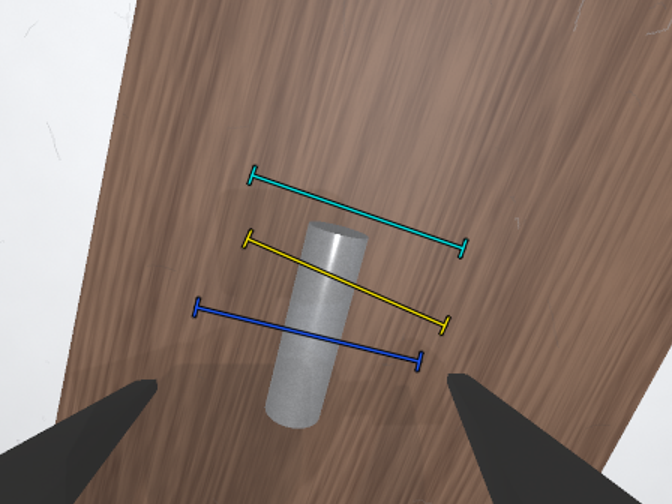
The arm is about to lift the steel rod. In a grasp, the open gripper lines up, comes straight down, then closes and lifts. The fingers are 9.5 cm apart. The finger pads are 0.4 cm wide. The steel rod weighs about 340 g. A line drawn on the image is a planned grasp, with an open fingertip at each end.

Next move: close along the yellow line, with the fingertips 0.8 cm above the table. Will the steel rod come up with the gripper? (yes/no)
yes
